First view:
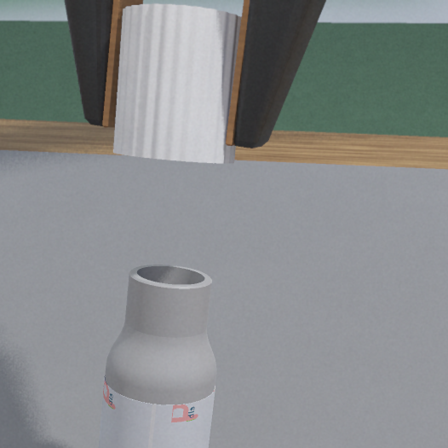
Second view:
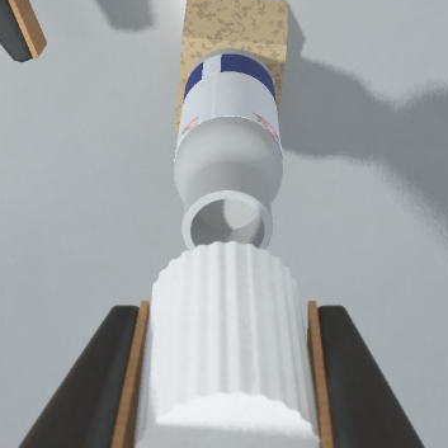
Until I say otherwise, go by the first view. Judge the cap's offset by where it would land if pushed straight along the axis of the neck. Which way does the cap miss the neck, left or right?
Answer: left
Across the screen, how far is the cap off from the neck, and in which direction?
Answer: 1.8 mm to the left
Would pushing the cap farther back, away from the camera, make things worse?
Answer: No
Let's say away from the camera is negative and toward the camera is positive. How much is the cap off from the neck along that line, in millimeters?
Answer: +5.3 mm
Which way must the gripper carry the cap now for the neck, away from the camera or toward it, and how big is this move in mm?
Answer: Away from the camera, 5.3 mm.
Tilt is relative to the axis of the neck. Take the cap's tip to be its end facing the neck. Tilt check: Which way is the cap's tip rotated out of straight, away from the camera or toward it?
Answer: The tip is rotated 2° toward the camera.
